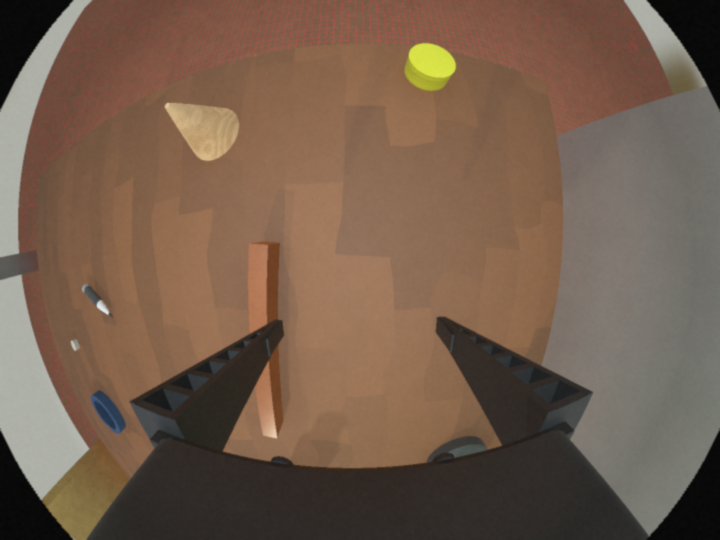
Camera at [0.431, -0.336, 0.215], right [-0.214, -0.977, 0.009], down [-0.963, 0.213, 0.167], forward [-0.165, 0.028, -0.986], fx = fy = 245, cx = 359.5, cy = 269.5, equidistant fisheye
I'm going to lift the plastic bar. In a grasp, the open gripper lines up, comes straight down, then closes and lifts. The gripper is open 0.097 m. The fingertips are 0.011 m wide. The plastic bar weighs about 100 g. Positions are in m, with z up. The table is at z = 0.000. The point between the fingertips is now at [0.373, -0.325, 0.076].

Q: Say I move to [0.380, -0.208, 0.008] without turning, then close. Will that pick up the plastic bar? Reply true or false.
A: true

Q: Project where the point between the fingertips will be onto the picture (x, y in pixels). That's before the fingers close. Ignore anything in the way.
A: [240, 313]
